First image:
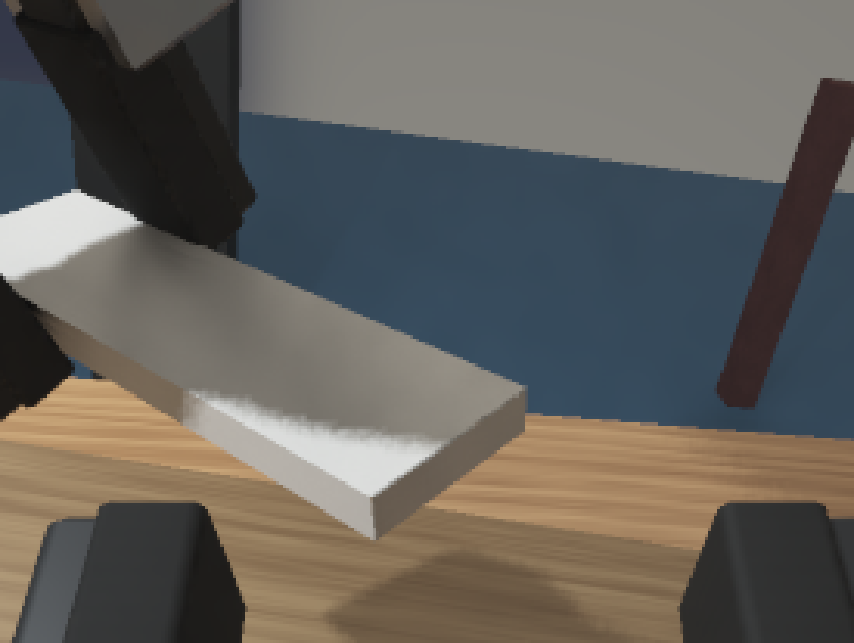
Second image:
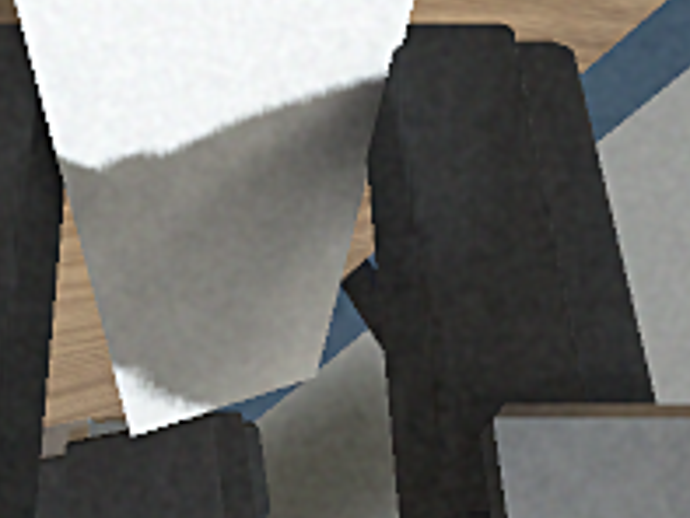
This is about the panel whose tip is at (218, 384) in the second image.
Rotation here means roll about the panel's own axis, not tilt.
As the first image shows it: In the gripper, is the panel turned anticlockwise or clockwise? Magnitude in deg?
17 degrees clockwise

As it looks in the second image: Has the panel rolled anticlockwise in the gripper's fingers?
Yes
